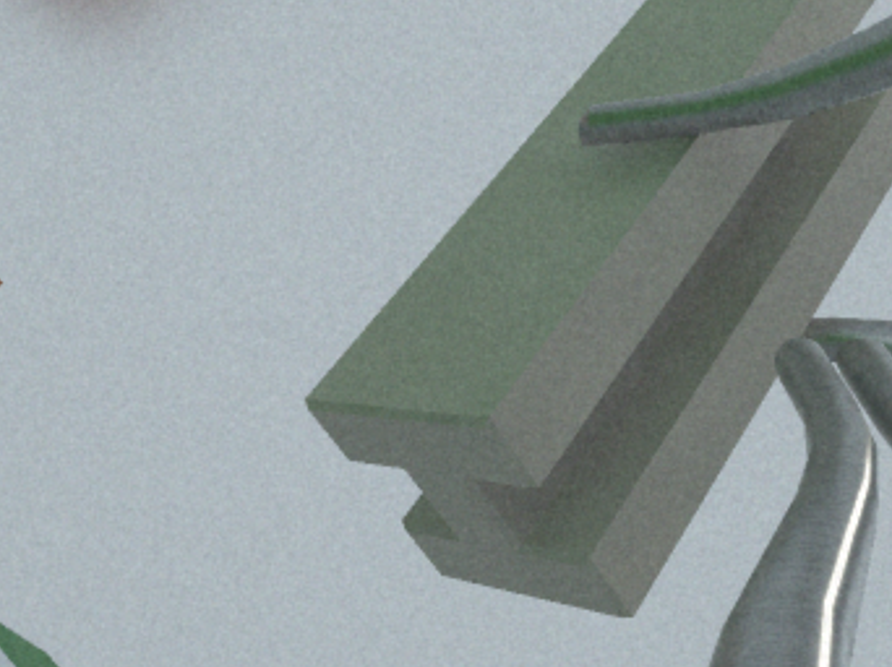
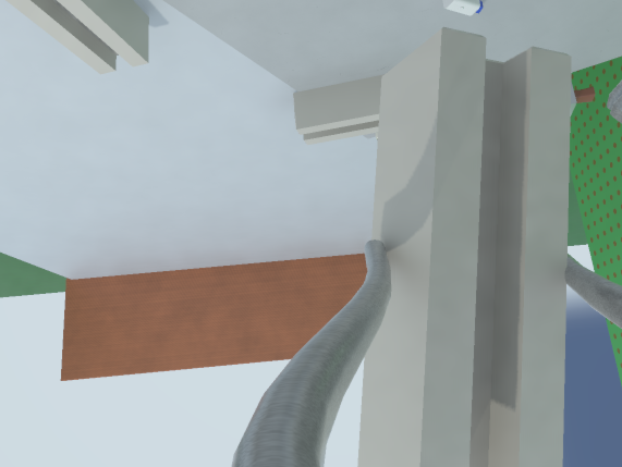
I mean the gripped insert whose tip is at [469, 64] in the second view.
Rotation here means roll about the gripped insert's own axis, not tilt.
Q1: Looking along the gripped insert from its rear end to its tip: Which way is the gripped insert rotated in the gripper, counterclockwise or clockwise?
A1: clockwise
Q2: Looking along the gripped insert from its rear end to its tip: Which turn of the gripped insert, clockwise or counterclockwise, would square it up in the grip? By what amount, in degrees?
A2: 17° counterclockwise
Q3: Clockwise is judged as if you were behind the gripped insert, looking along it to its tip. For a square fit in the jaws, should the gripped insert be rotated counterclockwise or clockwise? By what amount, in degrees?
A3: 17° counterclockwise
